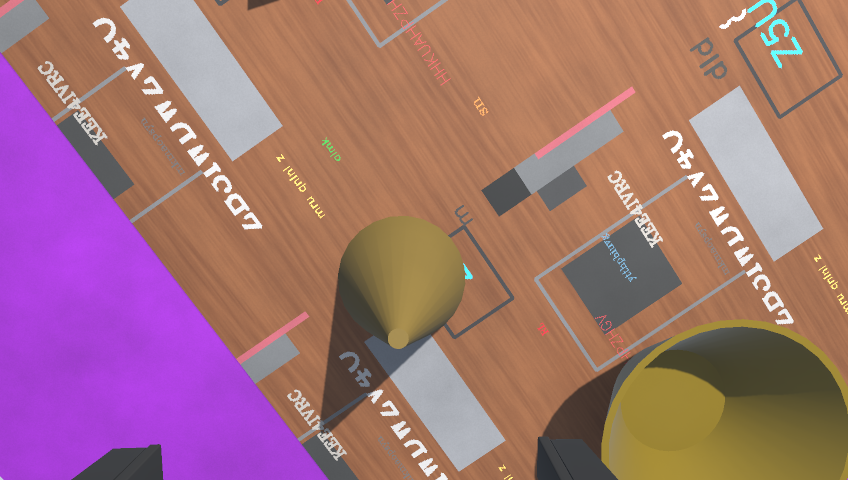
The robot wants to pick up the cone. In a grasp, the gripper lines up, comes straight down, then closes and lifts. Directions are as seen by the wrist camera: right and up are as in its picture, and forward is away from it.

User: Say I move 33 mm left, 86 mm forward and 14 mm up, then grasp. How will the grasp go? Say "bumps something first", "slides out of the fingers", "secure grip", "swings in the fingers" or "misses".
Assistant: bumps something first

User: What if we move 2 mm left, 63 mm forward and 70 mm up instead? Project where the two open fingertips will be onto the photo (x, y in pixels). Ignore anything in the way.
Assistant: (260, 163) and (485, 163)
